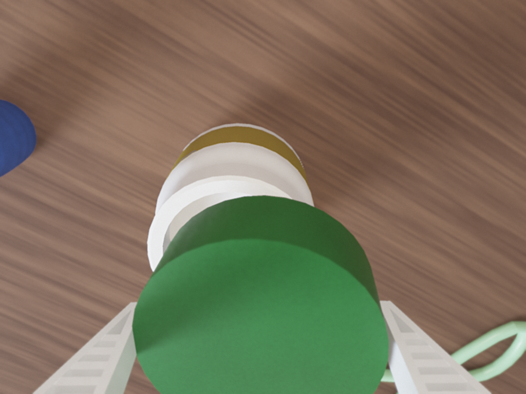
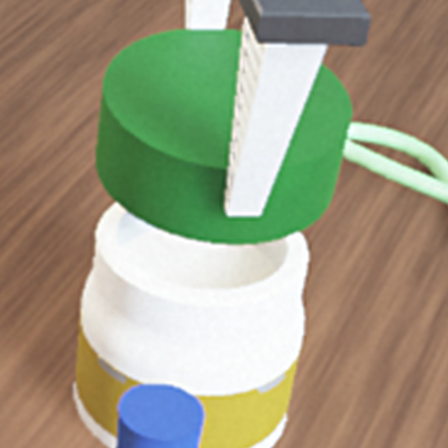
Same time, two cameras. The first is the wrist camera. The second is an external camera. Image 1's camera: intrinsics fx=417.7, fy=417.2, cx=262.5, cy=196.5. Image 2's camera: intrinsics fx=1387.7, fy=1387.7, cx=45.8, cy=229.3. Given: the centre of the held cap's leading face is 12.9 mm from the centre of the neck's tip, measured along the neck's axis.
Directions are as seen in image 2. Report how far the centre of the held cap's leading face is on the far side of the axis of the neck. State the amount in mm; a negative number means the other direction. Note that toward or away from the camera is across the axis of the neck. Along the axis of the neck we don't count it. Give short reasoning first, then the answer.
Image 2: leading end at (214, 168), neck at (202, 238)
Image 1: leading end at (265, 291), neck at (232, 255)
Let g be the gap along the axis, d the offset away from image 2's camera, and s the offset to the right in image 2
s ≈ 0.4 mm
In image 2 it looks 16.1 mm out along the axis: 0.83 g + 0.56 d = 16.1
In image 1 it looks 9.5 mm across the axis (right is positive): 0.99 d - 0.11 s = 9.5
Solving: g = 12.9 mm, d = 9.6 mm
=> 9.6
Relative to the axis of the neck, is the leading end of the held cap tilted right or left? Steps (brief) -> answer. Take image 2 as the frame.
Leading end at (214, 168)
20 mm back along its center line: (226, 95)
If it were straight, that would be at (225, 90)
The difference has a component of 2.5 px right
At about 4.62 px/mm, that's 2.5 / 4.62 = 0.5 mm
Its back end leans asin(0.5 / 20) = 1° that way, so its leading end points left
=> left
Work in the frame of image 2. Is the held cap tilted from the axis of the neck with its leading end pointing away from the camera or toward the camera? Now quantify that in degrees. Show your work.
If it were straight, the held cap would be seen about 59° from end-on
It's seen about 54° from end-on
Its back end leans 59 - 54 = 5° toward the camera, so its leading end points away from the camera
=> away, 5 deg
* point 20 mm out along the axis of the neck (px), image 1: (227, 300)
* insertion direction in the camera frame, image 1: [-0.01, -0.41, 0.91]
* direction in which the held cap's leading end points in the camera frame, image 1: [0.09, -0.41, 0.91]
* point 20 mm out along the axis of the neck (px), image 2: (212, 163)
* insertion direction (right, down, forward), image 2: [-0.05, 0.82, 0.56]
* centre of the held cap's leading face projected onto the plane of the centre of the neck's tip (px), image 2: (207, 215)
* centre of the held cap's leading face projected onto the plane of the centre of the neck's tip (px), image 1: (264, 263)
